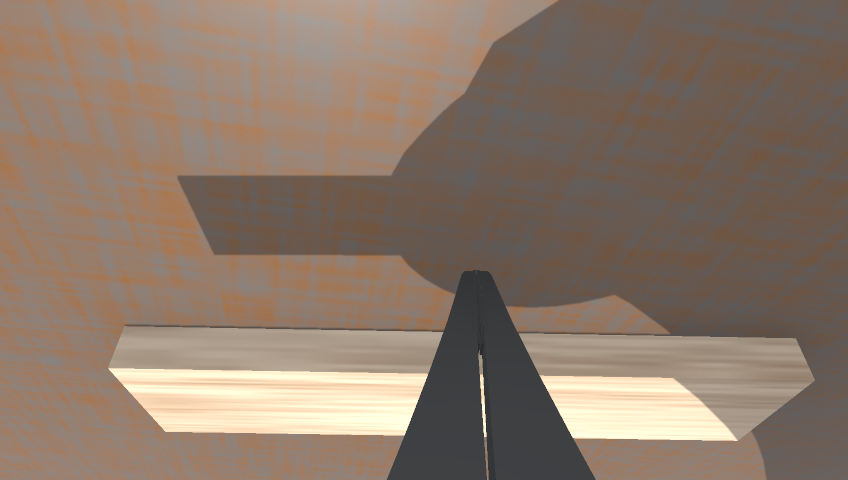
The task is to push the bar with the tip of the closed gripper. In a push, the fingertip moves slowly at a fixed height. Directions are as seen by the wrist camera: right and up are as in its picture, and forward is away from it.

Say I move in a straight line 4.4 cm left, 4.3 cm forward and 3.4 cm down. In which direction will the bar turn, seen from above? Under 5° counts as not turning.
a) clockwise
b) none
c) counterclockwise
c
